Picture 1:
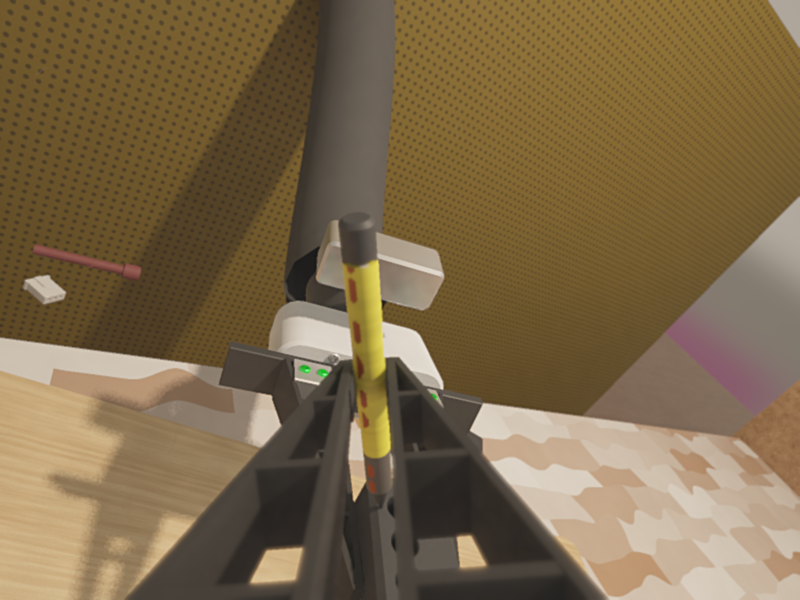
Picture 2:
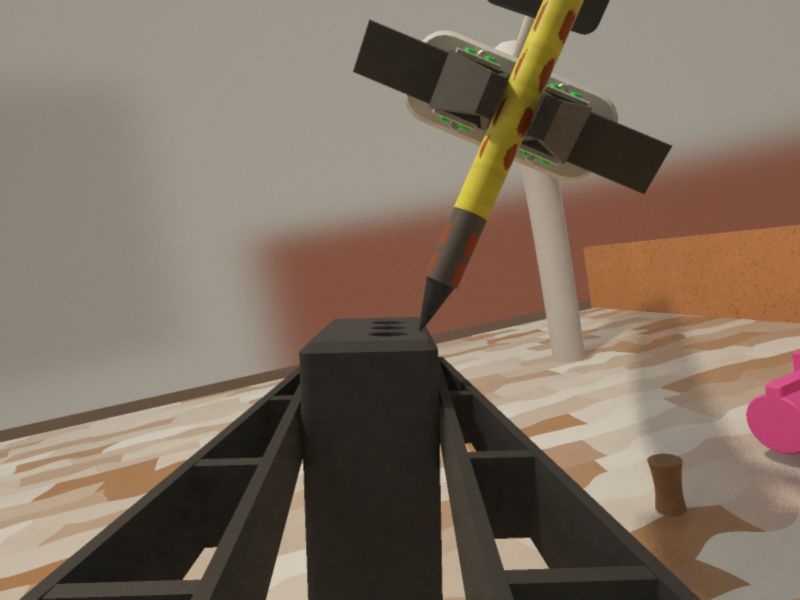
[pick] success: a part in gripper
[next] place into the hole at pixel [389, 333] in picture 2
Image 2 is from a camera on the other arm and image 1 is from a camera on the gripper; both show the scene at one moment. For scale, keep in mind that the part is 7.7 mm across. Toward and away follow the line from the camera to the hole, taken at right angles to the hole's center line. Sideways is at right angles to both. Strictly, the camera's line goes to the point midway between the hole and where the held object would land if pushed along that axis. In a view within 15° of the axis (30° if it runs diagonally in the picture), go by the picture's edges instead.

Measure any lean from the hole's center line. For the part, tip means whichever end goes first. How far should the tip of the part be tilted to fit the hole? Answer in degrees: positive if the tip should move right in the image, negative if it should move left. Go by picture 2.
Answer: +25°
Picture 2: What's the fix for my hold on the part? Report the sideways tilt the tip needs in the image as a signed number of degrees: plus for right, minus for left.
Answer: 25°
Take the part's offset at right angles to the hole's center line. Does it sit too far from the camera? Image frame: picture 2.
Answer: Yes.
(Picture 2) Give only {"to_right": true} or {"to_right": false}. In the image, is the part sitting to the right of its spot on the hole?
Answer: {"to_right": true}
